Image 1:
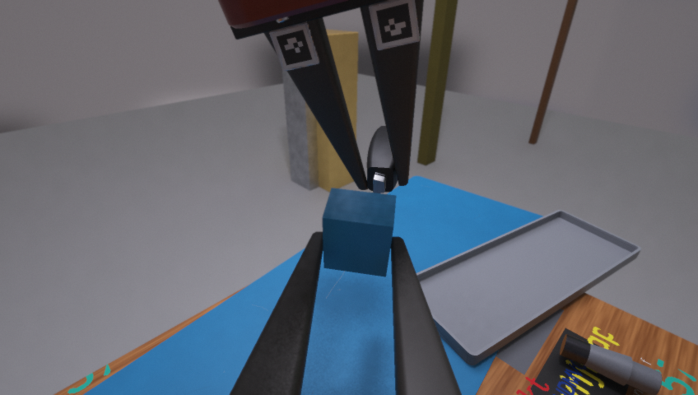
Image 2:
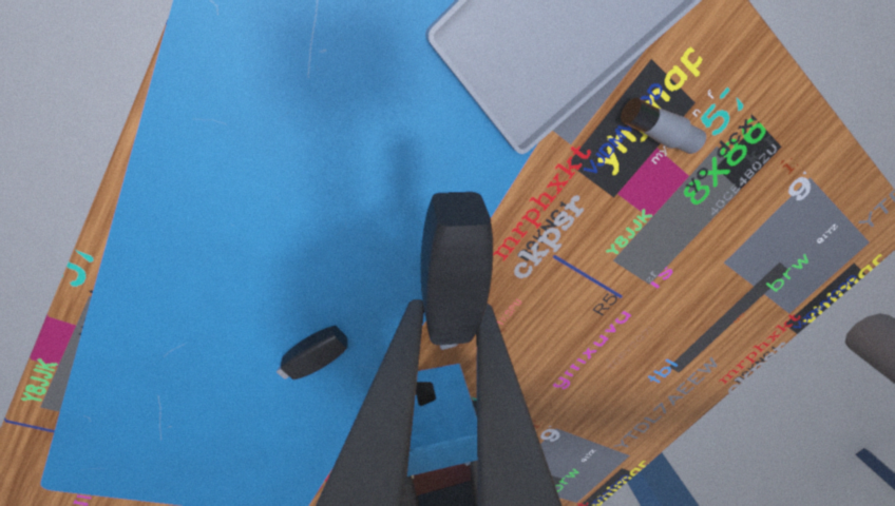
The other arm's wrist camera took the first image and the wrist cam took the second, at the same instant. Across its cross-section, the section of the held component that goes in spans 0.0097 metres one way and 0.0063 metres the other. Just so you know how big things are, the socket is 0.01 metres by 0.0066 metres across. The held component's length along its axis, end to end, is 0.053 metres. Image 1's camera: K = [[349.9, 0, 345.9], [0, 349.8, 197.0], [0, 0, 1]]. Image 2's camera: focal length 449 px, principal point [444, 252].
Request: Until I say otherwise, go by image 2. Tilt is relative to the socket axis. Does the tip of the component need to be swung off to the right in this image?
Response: Yes.
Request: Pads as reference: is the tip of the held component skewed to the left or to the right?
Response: Left
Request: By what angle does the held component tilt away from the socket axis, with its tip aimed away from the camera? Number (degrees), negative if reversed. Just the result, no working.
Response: -1
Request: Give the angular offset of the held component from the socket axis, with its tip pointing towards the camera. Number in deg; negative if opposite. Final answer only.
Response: 1
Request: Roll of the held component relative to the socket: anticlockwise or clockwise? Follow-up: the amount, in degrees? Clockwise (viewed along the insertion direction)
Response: Clockwise, 5°
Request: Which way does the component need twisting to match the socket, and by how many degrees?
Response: Counterclockwise, 5°
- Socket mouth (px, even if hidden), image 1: [356, 224]
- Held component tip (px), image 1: [378, 187]
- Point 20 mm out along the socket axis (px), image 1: [361, 196]
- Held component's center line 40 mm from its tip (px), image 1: [387, 147]
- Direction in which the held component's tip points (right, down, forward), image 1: [-0.20, 0.62, -0.75]
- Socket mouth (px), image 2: [425, 392]
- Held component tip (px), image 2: [447, 338]
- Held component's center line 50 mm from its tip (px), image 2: [459, 216]
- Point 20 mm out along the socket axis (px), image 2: [425, 360]
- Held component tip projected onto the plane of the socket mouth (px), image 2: [445, 387]
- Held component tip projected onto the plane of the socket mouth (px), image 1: [372, 227]
